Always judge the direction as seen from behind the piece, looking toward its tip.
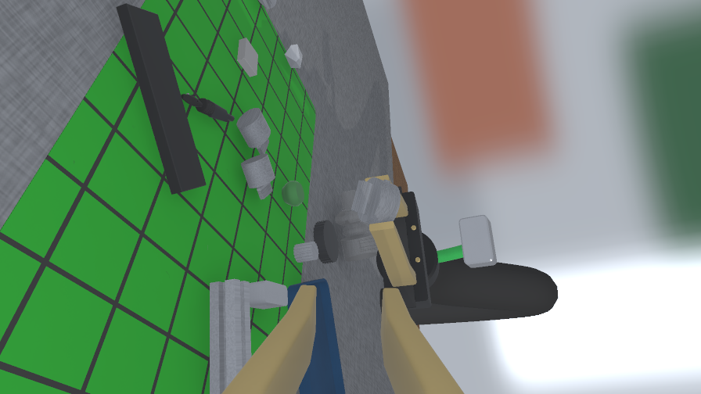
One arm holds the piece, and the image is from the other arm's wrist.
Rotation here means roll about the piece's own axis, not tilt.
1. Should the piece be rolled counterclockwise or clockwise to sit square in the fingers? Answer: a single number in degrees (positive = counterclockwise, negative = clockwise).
-26
